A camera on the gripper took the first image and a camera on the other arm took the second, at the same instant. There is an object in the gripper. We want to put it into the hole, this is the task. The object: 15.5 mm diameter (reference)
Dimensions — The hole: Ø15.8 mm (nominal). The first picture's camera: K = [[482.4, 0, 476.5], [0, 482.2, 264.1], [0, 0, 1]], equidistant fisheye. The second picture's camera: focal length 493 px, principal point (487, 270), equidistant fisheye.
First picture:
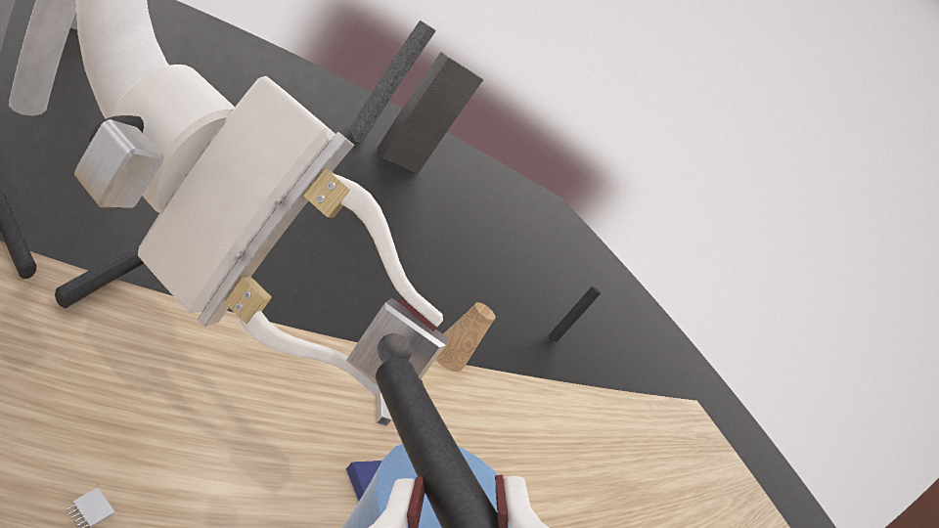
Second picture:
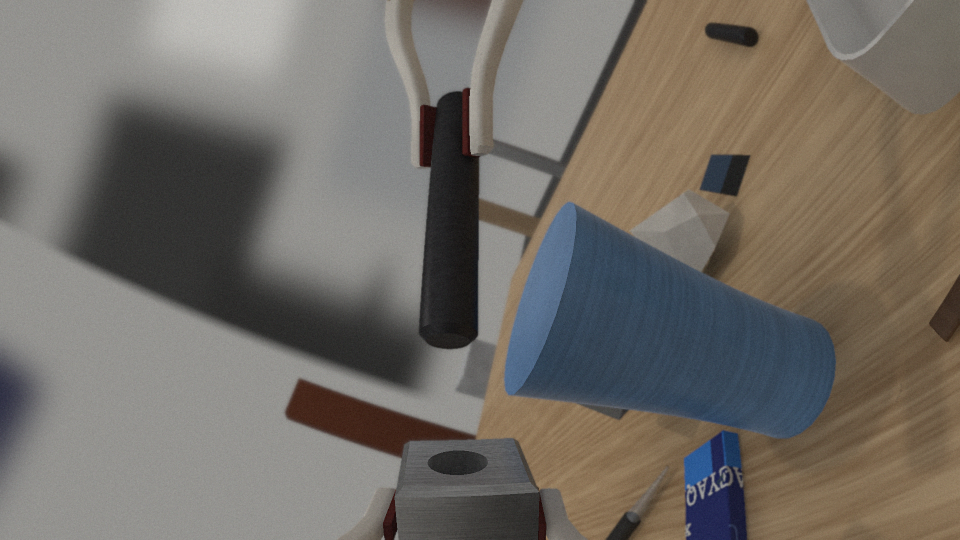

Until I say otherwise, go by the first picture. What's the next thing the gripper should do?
Tilt the object's back end 23° left and 20° up in the image, pivoting on its tip. Move the object 4.9 mm left and 1.4 mm up in the image. Then guide it straight in.
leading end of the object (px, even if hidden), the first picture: (393, 371)
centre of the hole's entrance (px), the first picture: (394, 350)
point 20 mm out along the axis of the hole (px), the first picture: (386, 360)
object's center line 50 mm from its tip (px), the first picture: (437, 460)
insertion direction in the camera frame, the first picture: [-0.01, -0.04, 1.00]
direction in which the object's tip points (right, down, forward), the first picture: [-0.40, -0.38, 0.83]
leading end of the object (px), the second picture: (448, 341)
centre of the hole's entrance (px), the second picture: (457, 462)
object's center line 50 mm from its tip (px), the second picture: (454, 187)
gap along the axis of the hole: 31.5 mm
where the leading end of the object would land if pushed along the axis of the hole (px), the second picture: (451, 455)
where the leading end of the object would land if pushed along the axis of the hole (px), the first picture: (404, 353)

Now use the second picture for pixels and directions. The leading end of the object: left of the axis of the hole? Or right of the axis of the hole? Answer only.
left

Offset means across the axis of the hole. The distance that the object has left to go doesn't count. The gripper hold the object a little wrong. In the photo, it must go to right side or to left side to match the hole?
Right side
